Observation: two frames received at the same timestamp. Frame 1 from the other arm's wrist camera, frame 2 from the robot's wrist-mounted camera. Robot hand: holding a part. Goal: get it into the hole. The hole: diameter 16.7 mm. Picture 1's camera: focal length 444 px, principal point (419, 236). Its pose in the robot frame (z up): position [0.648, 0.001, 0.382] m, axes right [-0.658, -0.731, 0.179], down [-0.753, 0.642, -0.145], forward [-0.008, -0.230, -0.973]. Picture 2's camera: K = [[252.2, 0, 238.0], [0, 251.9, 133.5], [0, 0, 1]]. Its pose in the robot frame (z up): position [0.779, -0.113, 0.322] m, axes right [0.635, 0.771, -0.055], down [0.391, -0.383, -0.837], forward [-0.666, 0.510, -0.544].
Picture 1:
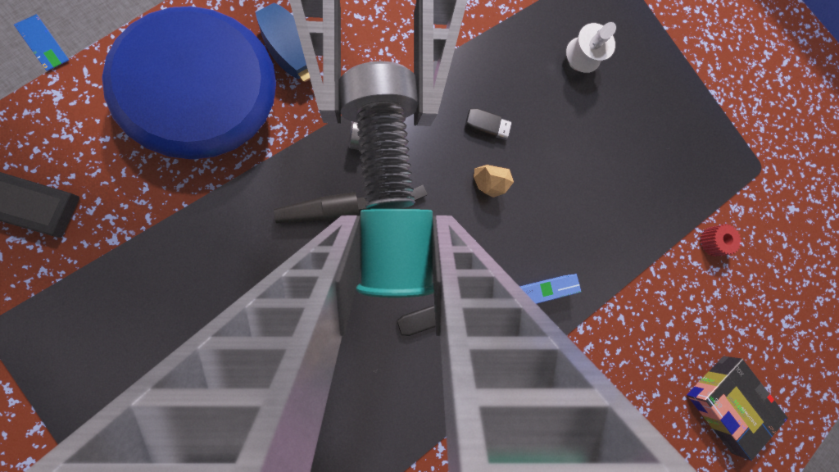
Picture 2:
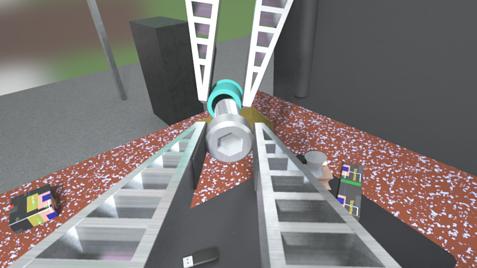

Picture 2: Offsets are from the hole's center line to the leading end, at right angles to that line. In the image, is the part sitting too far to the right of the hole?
Yes

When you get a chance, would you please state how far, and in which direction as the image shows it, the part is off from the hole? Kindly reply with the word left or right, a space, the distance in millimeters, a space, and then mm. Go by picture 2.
right 2.2 mm

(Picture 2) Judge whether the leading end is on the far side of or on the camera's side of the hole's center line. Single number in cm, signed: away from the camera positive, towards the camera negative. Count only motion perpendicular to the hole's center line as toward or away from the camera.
0.14

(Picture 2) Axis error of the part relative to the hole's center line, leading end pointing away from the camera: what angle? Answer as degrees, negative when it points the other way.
-6

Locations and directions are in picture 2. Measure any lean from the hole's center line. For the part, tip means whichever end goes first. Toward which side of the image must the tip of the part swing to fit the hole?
Right
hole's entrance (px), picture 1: (396, 210)
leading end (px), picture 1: (390, 206)
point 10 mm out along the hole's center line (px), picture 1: (396, 177)
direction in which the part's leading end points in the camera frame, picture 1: [0.11, 0.99, -0.09]
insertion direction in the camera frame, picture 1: [0.00, 1.00, 0.02]
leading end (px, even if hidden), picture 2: (226, 109)
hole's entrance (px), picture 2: (224, 106)
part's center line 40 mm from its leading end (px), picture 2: (229, 142)
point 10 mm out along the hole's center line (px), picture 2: (223, 111)
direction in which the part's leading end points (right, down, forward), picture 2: [-0.08, -0.51, 0.86]
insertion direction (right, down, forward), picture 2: [0.02, -0.40, 0.92]
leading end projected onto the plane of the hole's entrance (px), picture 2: (227, 109)
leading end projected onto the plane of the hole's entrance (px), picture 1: (390, 210)

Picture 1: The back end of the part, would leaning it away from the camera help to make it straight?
No

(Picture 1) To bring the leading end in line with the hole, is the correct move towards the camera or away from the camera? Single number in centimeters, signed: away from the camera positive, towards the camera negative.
-0.18

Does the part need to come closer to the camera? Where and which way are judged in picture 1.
Yes.
